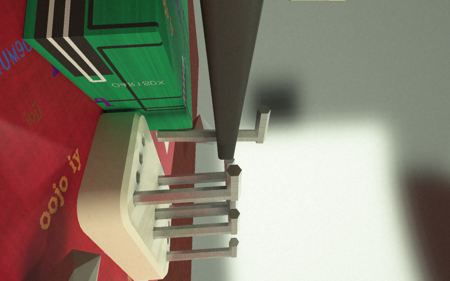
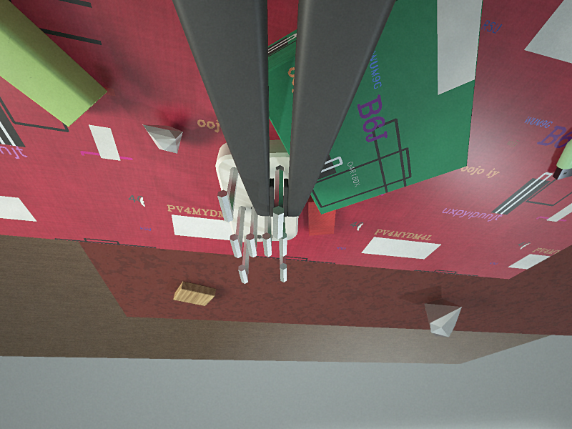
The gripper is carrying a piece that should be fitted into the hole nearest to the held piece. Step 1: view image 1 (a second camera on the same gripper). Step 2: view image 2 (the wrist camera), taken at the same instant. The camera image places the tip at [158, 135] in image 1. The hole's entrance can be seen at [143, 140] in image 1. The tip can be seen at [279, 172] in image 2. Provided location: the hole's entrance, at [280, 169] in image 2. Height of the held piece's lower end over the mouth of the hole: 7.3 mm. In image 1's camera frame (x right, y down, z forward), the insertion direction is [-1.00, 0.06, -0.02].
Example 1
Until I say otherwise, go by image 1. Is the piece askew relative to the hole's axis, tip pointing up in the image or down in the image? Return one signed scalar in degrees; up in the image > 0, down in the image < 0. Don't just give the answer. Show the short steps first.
Tip at [158, 135]
30 mm back along its center line: [225, 135]
If it were straight, that would be at [225, 131]
The difference has a component of 3.9 px down in the image
At about 2.24 px/mm, that's 3.9 / 2.24 = 1.7 mm
Its back end leans asin(1.7 / 30) = 3° that way, so its tip points up in the image
Answer: 3

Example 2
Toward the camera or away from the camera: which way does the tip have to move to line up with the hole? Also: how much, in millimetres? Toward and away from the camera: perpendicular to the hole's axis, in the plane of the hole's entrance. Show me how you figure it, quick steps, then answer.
Image 1: tip at [158, 135], hole at [143, 140]
Image 2: tip at [279, 172], hole at [280, 169]
Let g be the gap along the axis, d the offset away from image 1's camera, and s the offset downward in image 1
s ≈ -1.6 mm
In image 1 it looks 6.4 mm out along the axis: 0.97 g + 0.24 d = 6.4
In image 2 it looks -0.6 mm across the axis (right is positive): 0.62 d - 0.78 s = -0.6
Solving: g = 7.3 mm, d = -3.0 mm
Answer: Away, 3.0 mm

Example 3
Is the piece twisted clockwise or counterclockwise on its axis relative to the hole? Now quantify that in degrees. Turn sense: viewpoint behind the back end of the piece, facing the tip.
Unclear from this view: somewhere between 18° clockwise and 13° counterclockwise. I'd look again from closer, or from another side.

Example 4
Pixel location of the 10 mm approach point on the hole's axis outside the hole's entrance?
[165, 138]

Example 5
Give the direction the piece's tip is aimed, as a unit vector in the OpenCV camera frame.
[-1.00, 0.00, -0.02]

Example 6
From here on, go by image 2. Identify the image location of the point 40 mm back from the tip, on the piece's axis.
[278, 222]

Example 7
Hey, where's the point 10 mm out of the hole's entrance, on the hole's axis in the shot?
[280, 179]

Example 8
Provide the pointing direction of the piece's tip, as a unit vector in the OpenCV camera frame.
[0.02, -0.76, 0.65]

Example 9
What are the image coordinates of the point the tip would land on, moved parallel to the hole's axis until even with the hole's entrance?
[278, 165]

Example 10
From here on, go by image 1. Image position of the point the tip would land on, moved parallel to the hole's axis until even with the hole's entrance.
[141, 136]
